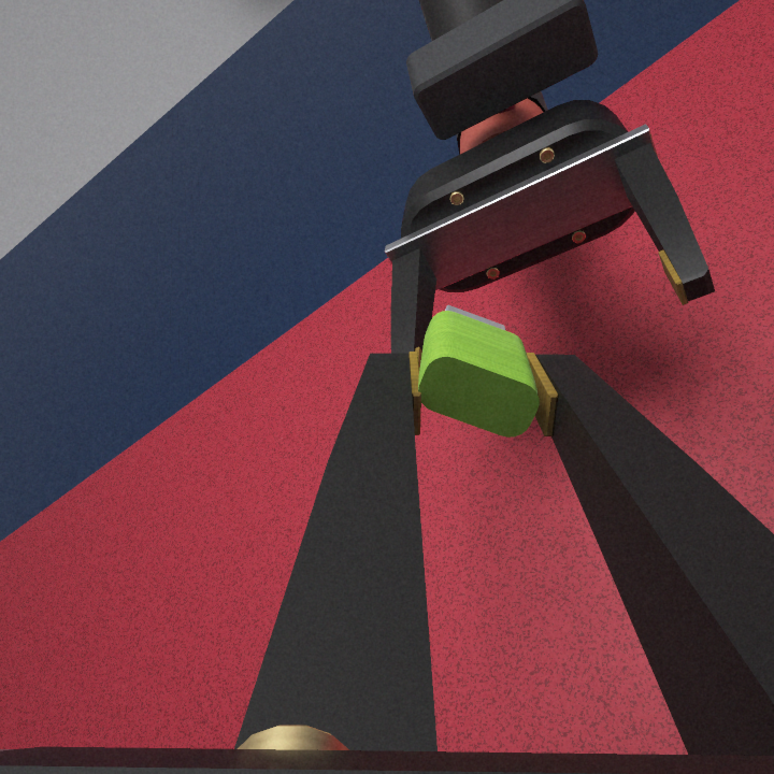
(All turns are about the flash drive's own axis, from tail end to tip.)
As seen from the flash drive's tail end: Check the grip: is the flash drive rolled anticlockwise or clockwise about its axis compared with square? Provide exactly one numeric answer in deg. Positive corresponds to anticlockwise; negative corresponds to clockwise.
-19
